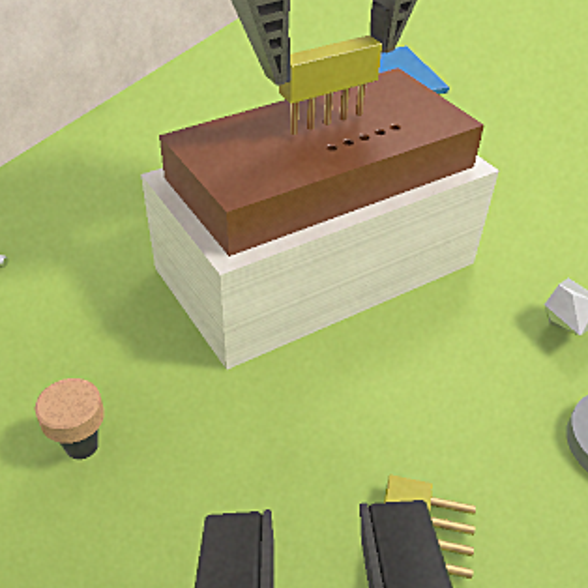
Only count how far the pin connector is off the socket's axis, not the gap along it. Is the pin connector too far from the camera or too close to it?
Too far from the camera, by 5.0 mm.

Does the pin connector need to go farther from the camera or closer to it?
Closer to the camera, by 5.0 mm.

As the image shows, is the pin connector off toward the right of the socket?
No
